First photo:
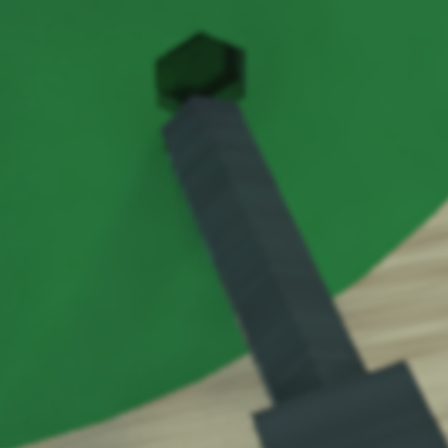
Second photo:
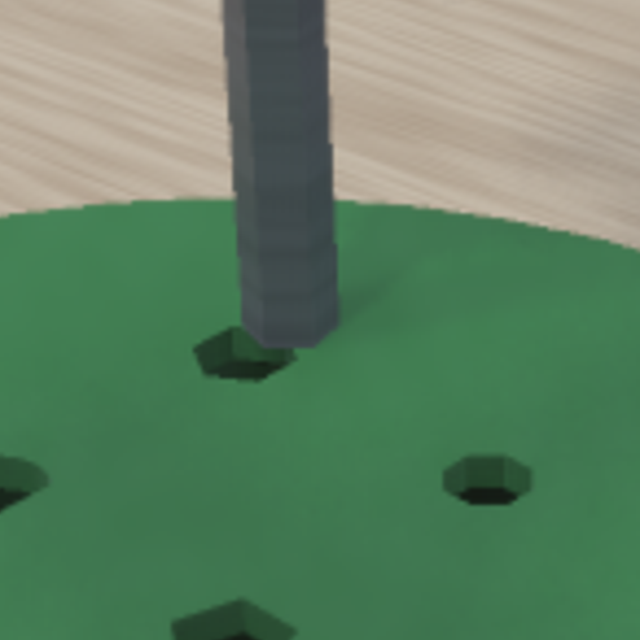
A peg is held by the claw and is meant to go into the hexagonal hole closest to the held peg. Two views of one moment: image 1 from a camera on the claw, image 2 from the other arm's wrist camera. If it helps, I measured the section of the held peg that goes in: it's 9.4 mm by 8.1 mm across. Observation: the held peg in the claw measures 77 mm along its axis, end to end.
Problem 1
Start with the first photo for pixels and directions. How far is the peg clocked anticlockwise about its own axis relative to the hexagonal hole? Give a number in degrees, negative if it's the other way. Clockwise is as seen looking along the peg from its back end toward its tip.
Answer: +14
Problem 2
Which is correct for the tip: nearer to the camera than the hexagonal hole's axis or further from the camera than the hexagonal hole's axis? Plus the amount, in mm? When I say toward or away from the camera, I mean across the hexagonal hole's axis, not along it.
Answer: 6.1 mm further
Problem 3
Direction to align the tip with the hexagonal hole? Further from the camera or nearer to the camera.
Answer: Nearer
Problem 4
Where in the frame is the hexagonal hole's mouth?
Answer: (201, 78)
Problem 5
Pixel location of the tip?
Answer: (204, 135)
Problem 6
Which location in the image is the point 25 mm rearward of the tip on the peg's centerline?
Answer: (262, 263)
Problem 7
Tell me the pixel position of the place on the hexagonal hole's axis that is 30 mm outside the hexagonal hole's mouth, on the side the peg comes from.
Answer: (269, 233)
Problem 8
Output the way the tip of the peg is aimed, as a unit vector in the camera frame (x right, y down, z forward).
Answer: [-0.25, -0.46, 0.85]
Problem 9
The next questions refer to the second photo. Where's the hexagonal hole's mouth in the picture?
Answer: (244, 353)
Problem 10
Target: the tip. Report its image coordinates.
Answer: (291, 325)
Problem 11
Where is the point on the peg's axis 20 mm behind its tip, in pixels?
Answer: (281, 142)
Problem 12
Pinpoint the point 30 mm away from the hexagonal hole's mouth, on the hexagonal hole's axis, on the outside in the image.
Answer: (229, 71)
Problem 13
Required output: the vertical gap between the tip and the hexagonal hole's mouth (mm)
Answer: 0.2
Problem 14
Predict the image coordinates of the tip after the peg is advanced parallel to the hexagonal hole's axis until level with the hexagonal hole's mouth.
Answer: (291, 327)
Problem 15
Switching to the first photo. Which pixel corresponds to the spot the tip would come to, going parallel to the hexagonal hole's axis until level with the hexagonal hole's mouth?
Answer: (204, 134)
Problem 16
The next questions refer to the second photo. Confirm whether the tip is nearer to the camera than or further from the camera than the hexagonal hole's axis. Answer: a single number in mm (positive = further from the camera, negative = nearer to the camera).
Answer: +4.4
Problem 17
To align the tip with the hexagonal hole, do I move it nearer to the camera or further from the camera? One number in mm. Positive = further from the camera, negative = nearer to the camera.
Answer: -4.4
